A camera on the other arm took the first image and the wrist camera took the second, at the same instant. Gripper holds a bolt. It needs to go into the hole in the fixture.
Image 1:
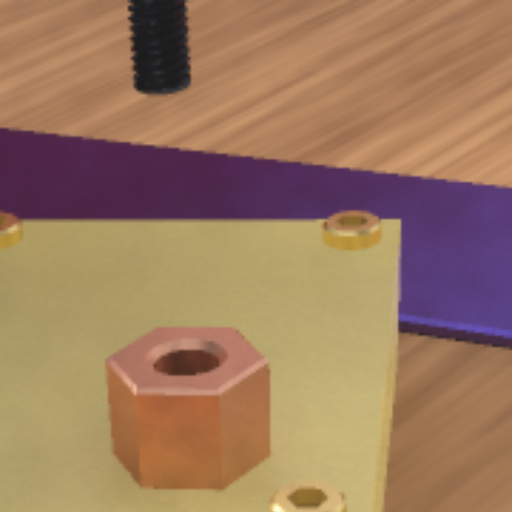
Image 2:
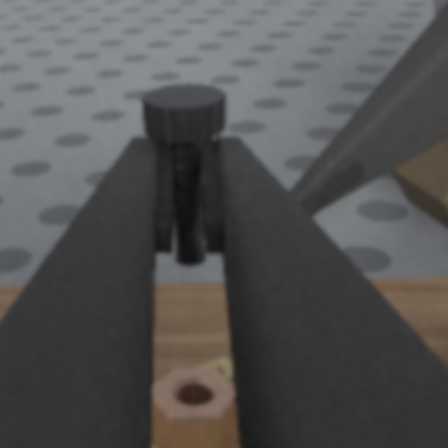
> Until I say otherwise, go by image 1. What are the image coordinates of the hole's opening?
(186, 357)
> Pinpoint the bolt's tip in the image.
(162, 85)
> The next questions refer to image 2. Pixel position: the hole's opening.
(194, 391)
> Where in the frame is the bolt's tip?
(190, 260)
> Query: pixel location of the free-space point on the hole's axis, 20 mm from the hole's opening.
(188, 285)
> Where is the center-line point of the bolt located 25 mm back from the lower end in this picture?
(183, 104)
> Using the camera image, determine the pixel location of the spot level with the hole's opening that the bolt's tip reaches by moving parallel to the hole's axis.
(197, 393)
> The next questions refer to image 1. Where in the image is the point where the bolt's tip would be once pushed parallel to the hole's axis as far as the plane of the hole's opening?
(176, 357)
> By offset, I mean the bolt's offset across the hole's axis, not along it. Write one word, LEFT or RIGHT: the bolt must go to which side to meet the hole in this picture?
RIGHT
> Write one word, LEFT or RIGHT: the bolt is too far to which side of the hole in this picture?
LEFT
